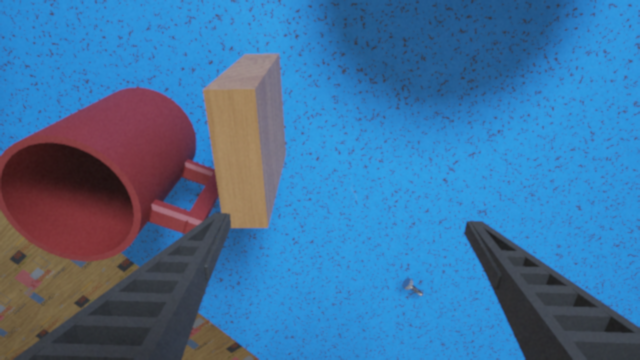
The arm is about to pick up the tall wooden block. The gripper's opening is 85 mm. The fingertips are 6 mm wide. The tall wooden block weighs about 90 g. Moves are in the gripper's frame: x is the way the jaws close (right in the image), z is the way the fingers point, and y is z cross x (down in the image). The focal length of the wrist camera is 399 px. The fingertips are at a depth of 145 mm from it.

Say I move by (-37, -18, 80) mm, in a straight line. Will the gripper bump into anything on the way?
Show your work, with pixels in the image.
Path of the gripper's tip: (347, 223) to (271, 110)
Height above the table: 141 mm to 61 mm
Nothing is in the way.
Answer: No.

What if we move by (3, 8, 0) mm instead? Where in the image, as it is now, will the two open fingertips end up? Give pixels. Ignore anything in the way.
(241, 238) and (470, 245)

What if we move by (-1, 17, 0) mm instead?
(230, 257) and (453, 264)
